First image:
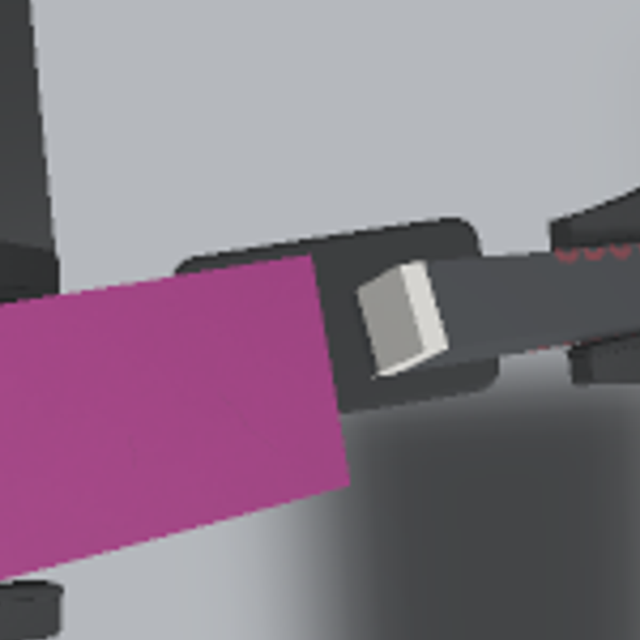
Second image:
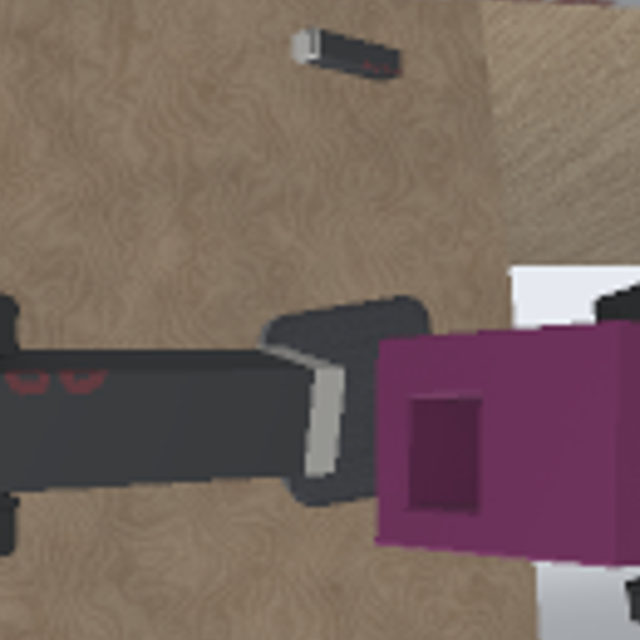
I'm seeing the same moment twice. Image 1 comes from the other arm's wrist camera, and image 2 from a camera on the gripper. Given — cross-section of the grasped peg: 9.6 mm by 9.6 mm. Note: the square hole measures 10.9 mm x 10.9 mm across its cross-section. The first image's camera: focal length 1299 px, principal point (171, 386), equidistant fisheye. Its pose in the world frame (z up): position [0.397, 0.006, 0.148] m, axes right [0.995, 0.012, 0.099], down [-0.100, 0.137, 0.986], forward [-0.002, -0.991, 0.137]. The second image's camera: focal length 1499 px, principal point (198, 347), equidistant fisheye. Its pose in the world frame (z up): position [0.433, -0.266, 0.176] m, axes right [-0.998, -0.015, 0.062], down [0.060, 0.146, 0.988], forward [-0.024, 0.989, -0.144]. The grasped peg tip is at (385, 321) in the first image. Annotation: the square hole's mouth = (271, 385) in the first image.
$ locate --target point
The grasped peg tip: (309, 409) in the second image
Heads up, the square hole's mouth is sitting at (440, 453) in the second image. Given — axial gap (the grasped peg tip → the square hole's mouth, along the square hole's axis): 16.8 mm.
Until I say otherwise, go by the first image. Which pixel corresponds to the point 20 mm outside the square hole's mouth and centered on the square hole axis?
(421, 352)

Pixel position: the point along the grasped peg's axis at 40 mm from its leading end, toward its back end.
(626, 291)

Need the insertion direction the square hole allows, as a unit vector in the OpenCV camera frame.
[-0.85, 0.18, -0.49]

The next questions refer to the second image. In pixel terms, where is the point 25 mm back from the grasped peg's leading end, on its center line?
(62, 417)

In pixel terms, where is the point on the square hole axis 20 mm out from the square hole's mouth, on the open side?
(272, 452)

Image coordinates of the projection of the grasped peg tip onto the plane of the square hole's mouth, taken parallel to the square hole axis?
(449, 412)

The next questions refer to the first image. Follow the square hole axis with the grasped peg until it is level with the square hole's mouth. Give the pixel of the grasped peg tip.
(257, 347)

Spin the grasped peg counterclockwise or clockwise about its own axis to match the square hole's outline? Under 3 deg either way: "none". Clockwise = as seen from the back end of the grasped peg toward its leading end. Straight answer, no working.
counterclockwise

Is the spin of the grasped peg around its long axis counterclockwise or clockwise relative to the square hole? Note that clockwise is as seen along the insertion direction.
clockwise

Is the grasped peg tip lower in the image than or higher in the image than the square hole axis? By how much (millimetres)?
higher, 4.0 mm

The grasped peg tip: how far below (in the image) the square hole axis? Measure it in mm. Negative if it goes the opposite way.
-4.0

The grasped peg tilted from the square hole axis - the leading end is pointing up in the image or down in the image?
up

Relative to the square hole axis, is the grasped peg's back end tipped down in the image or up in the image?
down

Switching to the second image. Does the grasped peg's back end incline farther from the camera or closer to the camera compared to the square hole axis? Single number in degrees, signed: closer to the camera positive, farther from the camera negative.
0
